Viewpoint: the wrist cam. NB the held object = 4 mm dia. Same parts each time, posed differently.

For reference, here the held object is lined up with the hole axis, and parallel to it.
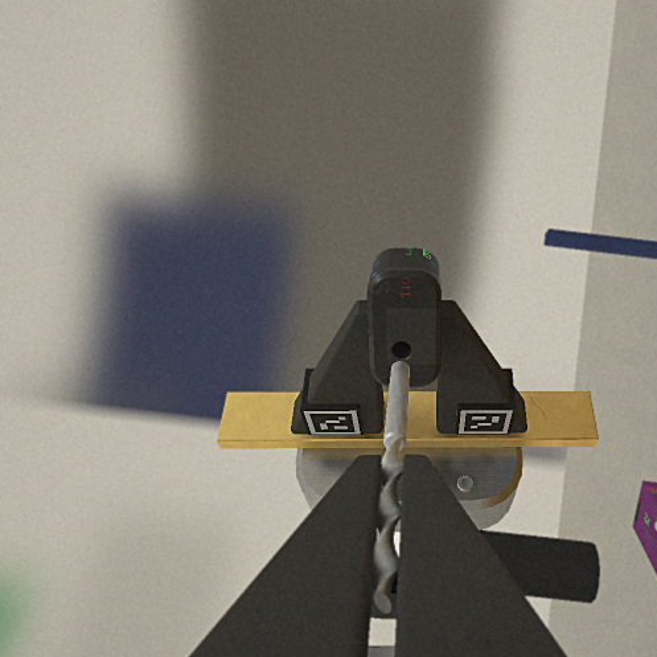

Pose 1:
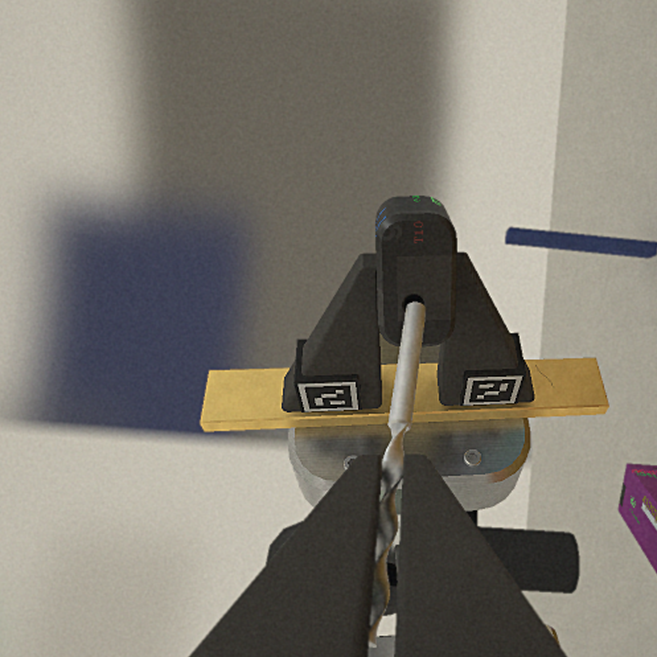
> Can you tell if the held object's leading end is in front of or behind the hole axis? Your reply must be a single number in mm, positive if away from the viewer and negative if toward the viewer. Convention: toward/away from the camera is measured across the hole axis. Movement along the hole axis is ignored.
-1
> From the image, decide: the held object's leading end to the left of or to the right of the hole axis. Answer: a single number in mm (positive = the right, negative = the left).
0
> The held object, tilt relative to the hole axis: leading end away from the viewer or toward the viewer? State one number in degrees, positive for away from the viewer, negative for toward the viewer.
-26
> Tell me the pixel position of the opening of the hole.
(414, 304)
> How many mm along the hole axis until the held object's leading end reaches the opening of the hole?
5 mm
